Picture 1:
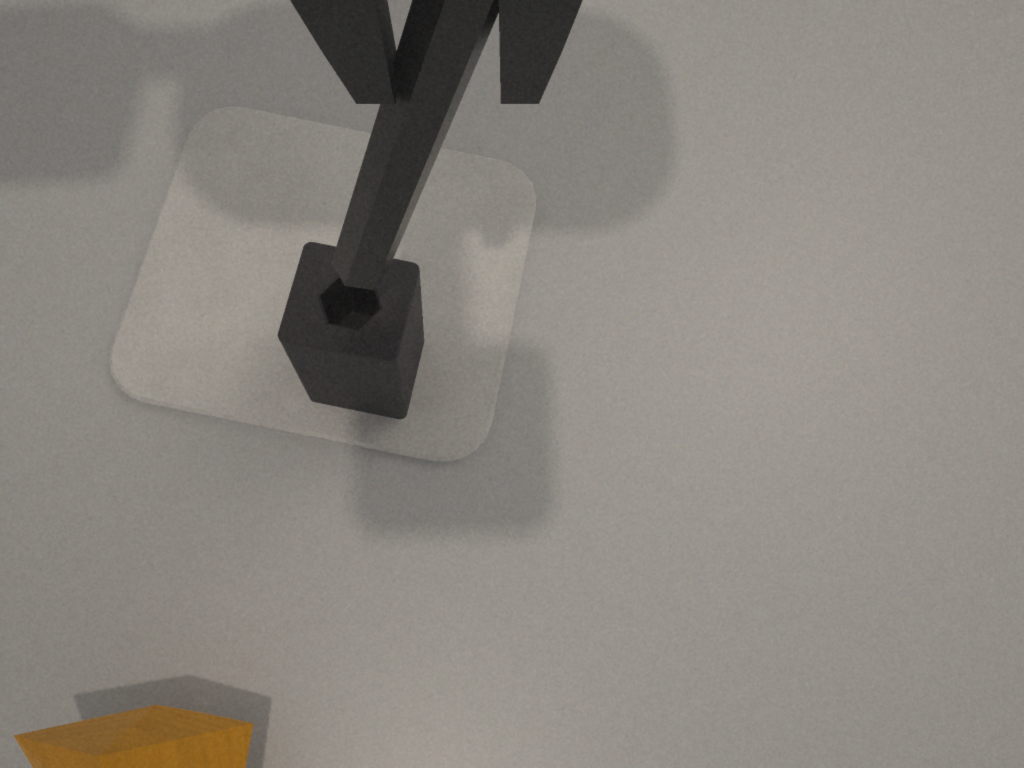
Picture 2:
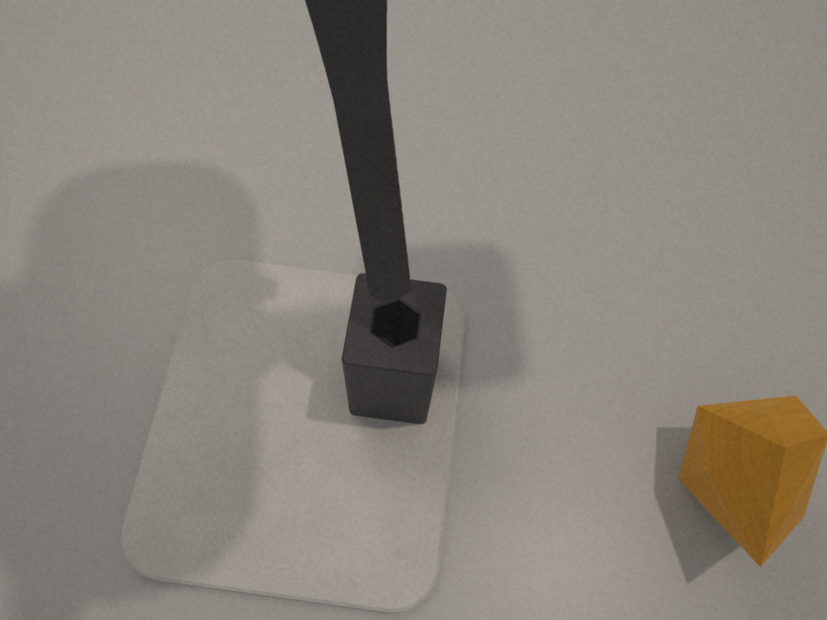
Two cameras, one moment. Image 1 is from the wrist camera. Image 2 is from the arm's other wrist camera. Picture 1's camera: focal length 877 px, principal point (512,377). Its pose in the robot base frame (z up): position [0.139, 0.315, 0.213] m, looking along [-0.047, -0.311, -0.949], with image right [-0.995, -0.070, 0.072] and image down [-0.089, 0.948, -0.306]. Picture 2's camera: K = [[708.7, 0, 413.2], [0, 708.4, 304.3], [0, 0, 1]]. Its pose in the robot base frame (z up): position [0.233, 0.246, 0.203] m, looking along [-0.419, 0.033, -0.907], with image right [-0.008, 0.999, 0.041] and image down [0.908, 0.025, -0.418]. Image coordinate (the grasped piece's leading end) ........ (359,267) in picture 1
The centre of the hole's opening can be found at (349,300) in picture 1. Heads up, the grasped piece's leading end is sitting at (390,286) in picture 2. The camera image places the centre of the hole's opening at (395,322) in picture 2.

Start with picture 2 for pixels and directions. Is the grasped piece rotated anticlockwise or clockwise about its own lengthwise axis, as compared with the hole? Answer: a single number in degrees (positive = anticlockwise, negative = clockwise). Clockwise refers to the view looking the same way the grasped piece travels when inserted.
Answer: +11.1

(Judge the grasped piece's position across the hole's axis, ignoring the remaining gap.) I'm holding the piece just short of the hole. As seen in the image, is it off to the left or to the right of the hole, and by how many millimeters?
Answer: To the left, 1.5 mm

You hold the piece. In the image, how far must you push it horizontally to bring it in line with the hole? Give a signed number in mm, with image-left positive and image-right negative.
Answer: -1.5 mm

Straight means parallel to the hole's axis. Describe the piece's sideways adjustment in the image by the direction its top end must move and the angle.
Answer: Right, 6.7°

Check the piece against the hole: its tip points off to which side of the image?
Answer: Right

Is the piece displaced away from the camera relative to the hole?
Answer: Yes

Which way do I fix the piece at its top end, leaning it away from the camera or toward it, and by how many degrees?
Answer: Toward the camera, 14.8°

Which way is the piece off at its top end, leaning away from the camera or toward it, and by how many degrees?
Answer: Away from the camera, 14.8°
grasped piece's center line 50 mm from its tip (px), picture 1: (423,94)
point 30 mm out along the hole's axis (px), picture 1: (331,232)
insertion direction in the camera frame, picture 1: [-0.07, 0.31, 0.95]
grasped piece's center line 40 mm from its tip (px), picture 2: (368,143)
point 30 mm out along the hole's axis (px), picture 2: (398,264)
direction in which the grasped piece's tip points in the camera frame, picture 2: [0.07, 0.64, 0.77]
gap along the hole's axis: 13.4 mm
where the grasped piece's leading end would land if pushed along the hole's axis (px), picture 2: (389,310)
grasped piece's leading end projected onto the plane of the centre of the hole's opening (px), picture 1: (365,295)

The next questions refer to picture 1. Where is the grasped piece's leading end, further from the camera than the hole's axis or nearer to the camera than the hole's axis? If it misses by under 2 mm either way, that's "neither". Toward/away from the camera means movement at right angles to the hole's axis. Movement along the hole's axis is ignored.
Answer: neither
